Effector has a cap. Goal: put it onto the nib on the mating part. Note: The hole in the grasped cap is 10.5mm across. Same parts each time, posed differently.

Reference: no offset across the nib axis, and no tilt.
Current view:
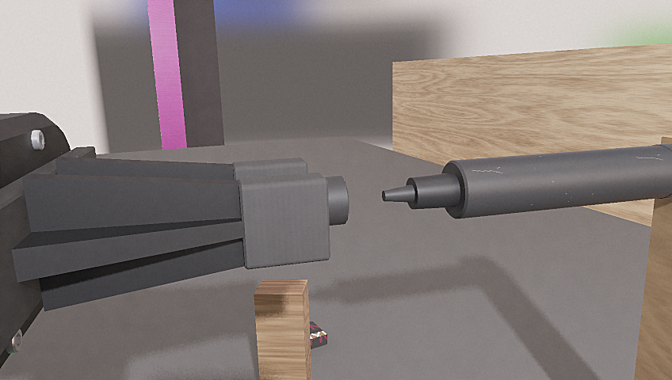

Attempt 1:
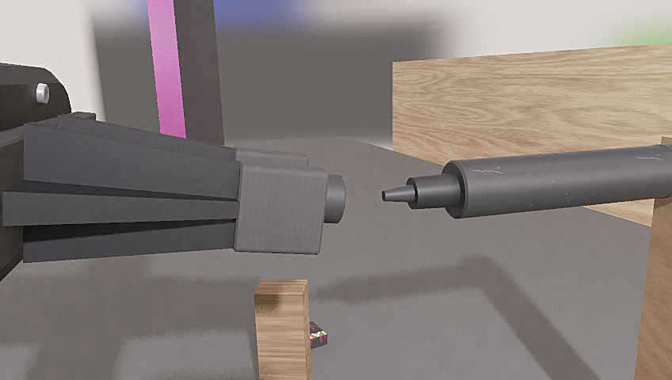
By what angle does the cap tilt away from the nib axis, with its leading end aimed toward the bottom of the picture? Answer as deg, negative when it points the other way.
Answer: 9

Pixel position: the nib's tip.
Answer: (383, 195)

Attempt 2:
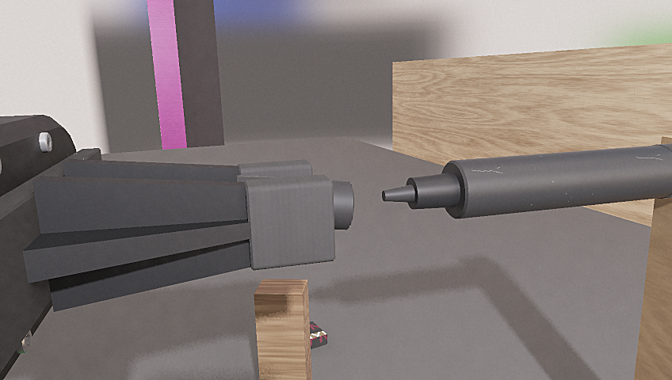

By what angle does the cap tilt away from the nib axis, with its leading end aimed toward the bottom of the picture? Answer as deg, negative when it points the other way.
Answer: 7

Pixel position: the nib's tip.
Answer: (383, 195)

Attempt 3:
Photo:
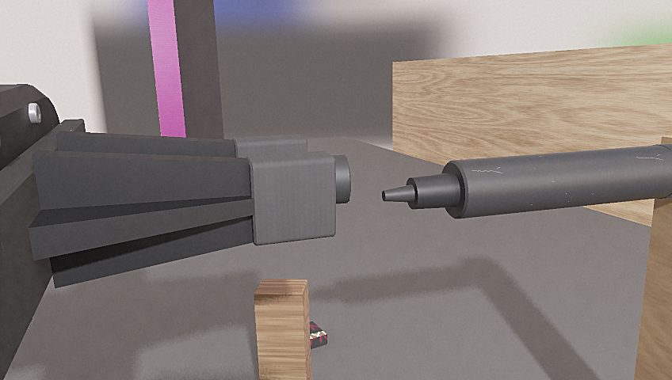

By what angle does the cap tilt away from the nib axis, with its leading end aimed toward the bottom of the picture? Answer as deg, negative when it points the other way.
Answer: 1

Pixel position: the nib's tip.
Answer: (383, 195)

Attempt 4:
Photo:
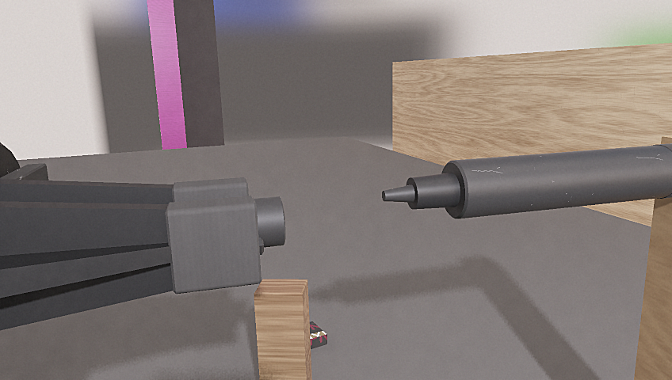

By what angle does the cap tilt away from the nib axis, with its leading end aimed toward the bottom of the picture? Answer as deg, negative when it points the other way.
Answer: 0

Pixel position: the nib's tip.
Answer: (383, 195)

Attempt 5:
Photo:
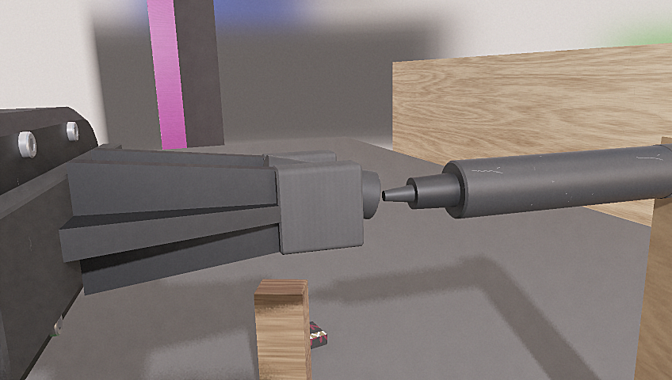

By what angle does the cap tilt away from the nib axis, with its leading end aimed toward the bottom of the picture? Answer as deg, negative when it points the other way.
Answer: 12

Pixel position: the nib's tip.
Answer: (383, 195)
